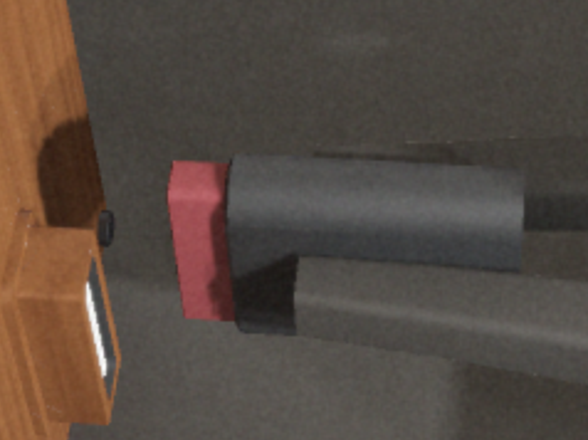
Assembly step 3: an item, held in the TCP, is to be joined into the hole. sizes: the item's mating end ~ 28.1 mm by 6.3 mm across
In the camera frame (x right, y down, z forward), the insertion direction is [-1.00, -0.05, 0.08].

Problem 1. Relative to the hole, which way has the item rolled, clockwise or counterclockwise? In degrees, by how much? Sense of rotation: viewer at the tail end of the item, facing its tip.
clockwise, 2°
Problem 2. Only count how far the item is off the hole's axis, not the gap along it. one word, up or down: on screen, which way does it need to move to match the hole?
down
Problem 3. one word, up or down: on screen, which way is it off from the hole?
up
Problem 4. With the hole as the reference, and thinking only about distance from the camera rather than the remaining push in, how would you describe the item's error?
Closer to the camera than the target
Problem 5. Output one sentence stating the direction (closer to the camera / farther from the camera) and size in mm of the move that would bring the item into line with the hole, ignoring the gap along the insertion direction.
Move it 13.7 mm farther from the camera.
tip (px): (178, 241)
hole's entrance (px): (101, 329)
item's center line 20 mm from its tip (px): (331, 250)
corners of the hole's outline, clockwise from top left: (93, 250), (116, 362), (109, 404), (84, 294)
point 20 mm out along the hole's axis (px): (247, 338)
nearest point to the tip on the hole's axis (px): (187, 335)
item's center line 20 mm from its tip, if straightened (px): (331, 250)
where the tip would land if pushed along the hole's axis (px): (89, 236)
